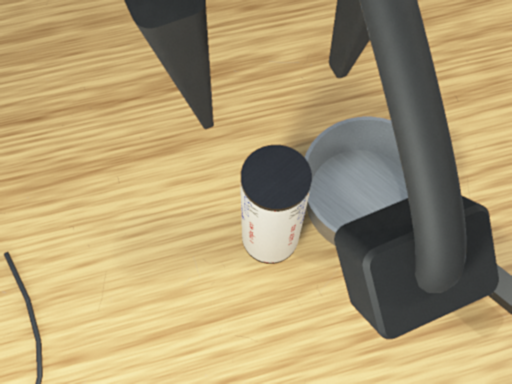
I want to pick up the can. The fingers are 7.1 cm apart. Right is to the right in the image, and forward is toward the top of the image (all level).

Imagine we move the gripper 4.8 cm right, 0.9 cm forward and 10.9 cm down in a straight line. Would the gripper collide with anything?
No
